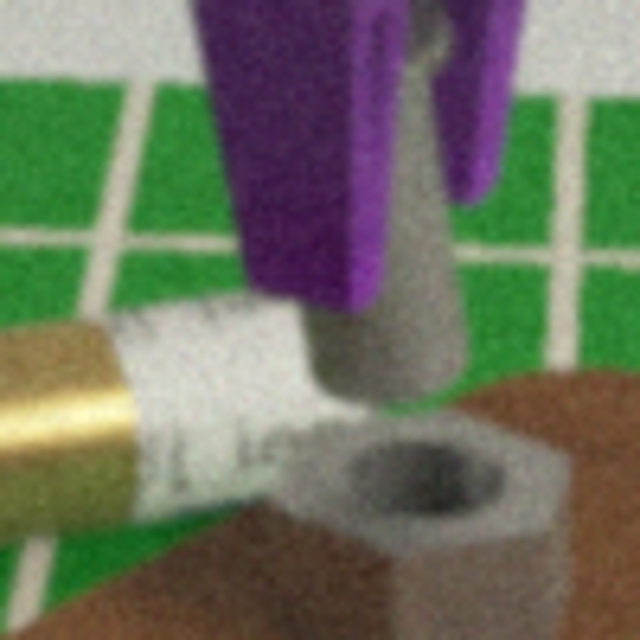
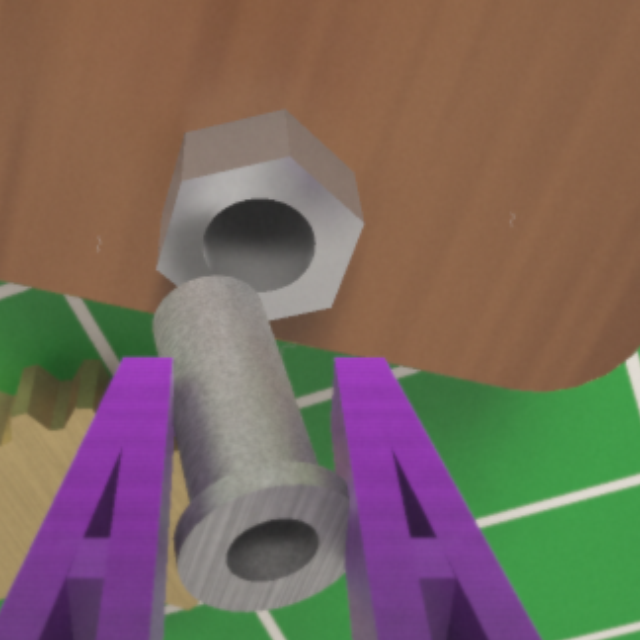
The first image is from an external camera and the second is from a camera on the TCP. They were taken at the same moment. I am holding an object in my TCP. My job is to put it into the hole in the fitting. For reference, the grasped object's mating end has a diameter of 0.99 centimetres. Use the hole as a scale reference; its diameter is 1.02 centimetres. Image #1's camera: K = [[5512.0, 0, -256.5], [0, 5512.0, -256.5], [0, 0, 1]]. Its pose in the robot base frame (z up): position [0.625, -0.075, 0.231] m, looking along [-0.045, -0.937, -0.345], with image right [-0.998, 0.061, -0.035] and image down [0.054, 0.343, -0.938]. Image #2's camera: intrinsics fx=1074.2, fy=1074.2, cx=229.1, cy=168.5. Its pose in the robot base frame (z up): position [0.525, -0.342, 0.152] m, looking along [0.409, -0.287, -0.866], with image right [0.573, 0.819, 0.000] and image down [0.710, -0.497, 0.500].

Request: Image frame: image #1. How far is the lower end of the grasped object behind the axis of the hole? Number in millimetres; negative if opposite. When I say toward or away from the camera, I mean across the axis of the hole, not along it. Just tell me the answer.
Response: 5.9
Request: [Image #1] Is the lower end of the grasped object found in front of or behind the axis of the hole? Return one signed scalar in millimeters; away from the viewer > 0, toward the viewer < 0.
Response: 5.9
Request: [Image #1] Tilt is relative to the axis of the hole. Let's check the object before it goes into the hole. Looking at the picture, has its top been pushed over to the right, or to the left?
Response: Left
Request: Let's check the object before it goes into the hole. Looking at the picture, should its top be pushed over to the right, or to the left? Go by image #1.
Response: Right
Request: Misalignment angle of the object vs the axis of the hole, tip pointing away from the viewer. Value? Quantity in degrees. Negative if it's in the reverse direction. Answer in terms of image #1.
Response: 9.0
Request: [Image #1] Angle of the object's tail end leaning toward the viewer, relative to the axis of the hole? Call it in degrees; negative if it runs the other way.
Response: 9.0
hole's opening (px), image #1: [421, 479]
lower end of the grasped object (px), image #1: [388, 359]
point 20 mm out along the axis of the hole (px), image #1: [423, 179]
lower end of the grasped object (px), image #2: [208, 320]
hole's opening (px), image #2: [258, 246]
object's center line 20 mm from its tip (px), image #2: [258, 499]
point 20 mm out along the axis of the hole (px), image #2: [265, 398]
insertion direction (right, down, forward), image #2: [0.00, -0.50, 0.87]
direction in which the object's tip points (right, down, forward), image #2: [-0.20, -0.54, 0.82]
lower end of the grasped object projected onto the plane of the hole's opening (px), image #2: [209, 285]
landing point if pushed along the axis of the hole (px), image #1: [387, 433]
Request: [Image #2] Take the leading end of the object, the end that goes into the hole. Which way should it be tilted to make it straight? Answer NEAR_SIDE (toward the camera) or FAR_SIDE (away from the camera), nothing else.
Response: FAR_SIDE
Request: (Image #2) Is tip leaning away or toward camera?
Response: toward
